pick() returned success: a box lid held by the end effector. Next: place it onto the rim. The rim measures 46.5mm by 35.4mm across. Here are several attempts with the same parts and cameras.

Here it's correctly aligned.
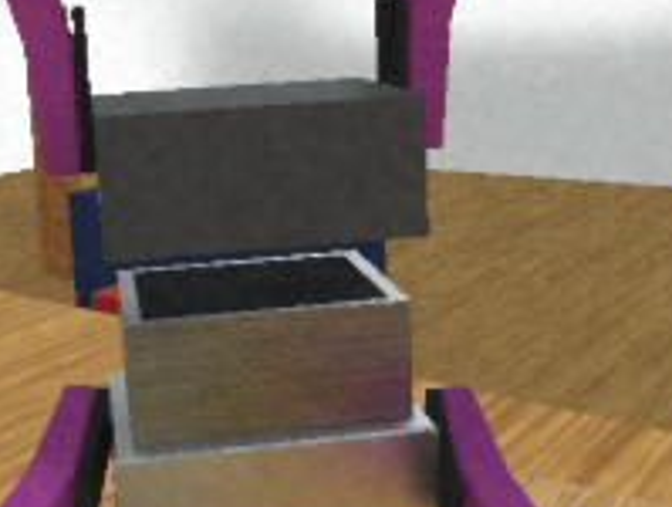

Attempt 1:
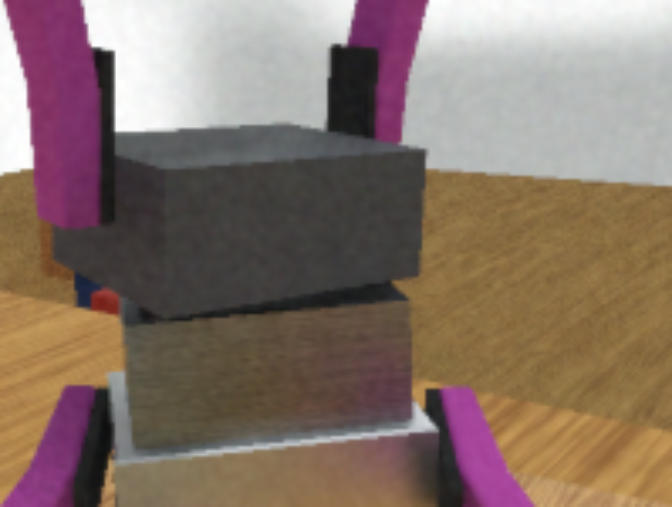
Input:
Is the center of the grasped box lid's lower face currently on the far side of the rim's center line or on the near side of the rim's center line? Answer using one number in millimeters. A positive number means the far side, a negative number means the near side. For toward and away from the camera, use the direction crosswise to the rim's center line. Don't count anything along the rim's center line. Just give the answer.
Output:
1
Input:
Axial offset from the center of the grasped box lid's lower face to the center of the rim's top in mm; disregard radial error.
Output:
3 mm

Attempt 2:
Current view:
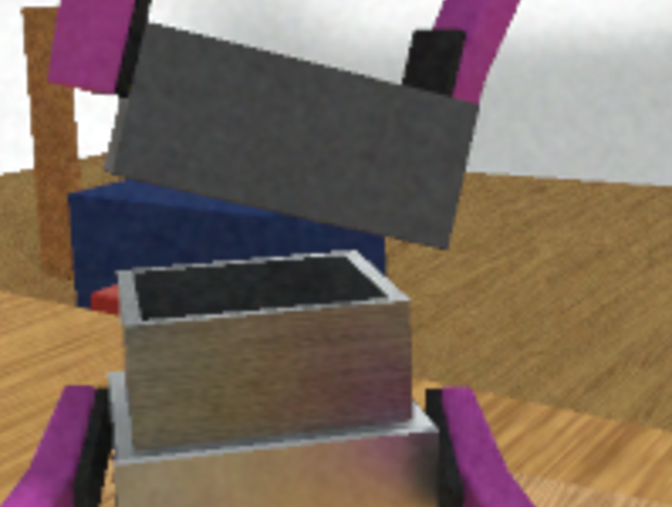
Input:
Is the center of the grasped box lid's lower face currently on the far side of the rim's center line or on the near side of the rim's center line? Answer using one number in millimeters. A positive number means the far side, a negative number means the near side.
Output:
-10
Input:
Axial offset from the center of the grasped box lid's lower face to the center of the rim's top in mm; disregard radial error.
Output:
16 mm

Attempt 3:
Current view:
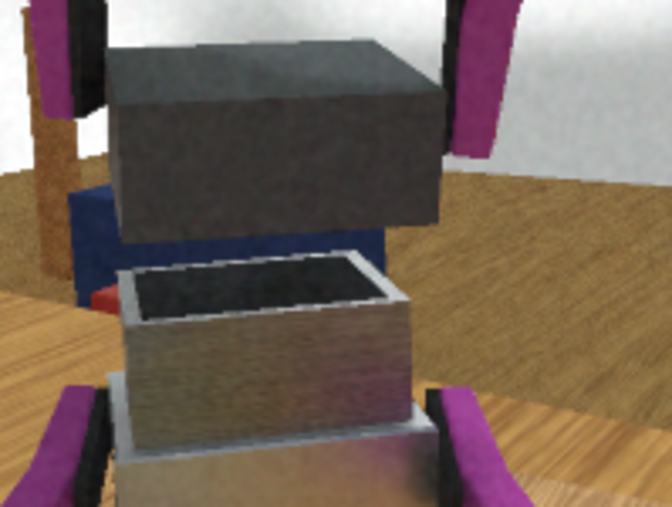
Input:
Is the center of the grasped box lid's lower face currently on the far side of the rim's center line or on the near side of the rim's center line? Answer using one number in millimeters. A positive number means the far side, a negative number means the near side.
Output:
3
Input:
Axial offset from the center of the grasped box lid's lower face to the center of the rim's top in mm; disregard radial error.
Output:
16 mm

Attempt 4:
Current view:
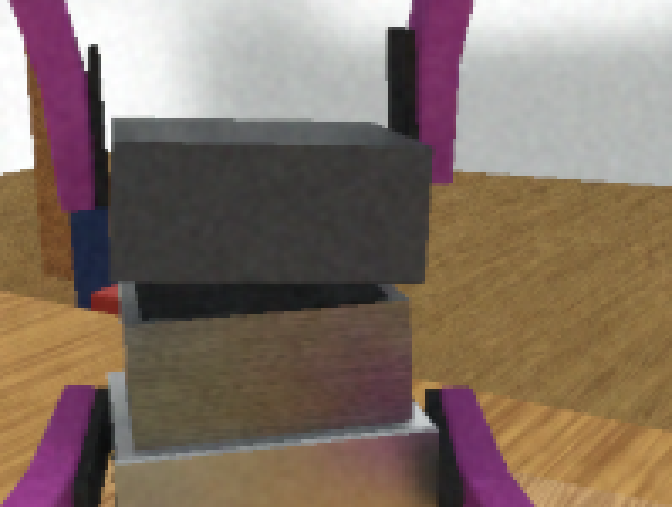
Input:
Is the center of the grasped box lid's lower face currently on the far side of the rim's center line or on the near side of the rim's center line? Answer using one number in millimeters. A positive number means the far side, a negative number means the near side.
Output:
4
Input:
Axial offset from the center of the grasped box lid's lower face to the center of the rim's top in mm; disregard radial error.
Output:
4 mm

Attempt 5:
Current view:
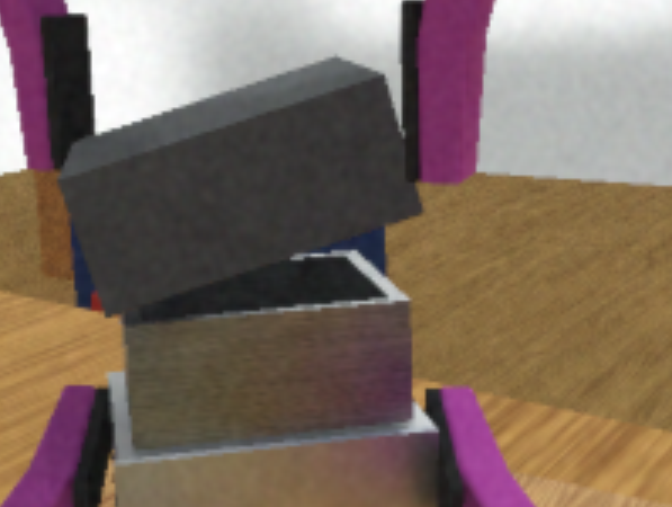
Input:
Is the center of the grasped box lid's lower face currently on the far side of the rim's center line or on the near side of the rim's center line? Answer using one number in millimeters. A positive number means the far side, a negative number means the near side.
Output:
-3
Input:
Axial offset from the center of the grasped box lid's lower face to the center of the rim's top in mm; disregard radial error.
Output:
10 mm
